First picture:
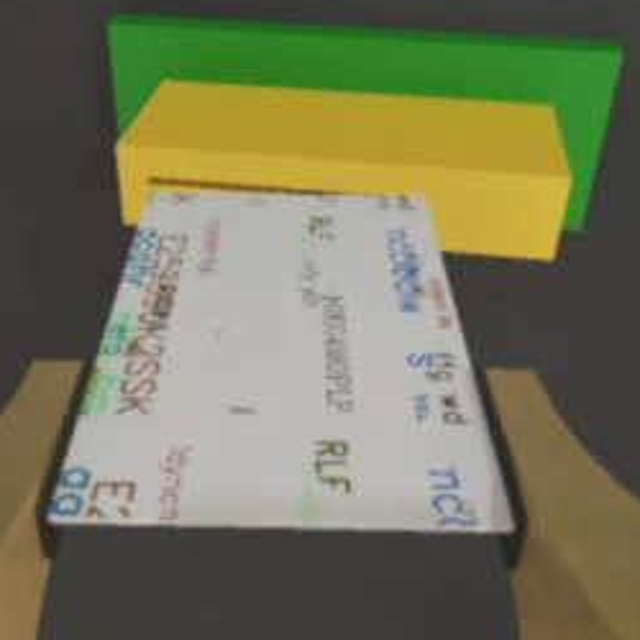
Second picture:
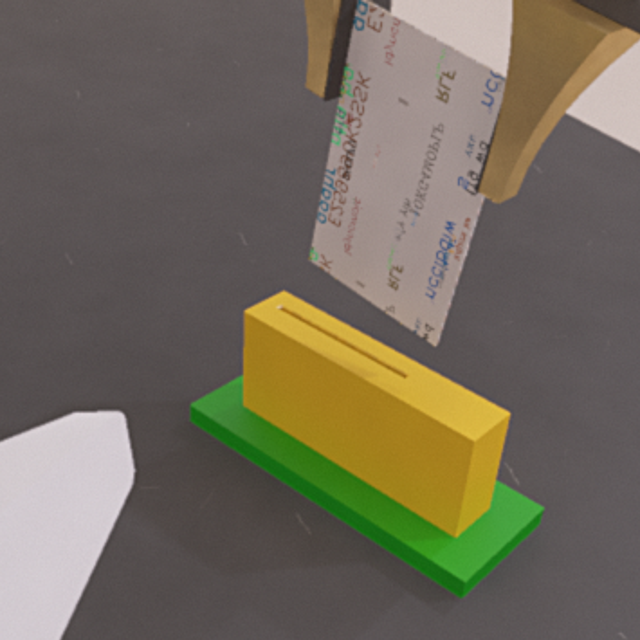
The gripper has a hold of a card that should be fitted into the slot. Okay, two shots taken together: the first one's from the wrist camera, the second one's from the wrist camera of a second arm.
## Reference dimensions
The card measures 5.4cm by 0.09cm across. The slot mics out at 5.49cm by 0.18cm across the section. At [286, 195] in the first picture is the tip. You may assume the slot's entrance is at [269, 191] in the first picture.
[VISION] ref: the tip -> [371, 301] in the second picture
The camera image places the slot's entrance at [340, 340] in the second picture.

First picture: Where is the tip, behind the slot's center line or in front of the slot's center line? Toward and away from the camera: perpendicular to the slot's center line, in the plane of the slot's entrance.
in front

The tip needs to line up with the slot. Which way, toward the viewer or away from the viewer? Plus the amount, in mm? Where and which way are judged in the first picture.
away, 8.1 mm
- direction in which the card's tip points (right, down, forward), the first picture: [0.02, -0.57, 0.82]

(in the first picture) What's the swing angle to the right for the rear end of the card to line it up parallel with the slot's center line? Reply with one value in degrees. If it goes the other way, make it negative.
-7.4

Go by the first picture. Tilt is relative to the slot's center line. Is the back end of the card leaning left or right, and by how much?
Right, 7.4°
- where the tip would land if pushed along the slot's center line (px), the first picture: [296, 164]
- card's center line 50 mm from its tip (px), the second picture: [406, 162]

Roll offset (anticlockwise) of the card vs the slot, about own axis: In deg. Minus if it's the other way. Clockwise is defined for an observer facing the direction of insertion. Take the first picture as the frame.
0.0

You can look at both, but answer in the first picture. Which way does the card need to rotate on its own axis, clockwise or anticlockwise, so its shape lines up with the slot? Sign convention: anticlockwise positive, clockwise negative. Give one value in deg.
0.0
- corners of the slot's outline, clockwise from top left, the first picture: [148, 178], [395, 197], [394, 205], [149, 185]

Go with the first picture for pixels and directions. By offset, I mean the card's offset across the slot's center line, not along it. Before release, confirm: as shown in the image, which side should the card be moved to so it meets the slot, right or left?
Left
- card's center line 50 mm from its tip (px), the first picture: [283, 344]
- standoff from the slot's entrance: 14.5 mm
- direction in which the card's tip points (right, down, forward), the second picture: [-0.22, 0.71, 0.67]
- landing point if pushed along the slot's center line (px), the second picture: [367, 339]
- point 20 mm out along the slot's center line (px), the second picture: [345, 287]

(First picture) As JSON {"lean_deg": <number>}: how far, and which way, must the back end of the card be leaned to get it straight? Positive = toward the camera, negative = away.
{"lean_deg": -2.9}

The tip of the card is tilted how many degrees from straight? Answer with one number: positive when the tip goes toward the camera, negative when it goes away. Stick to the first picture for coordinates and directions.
-2.9°

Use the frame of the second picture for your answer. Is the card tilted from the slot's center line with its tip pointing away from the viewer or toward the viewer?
away
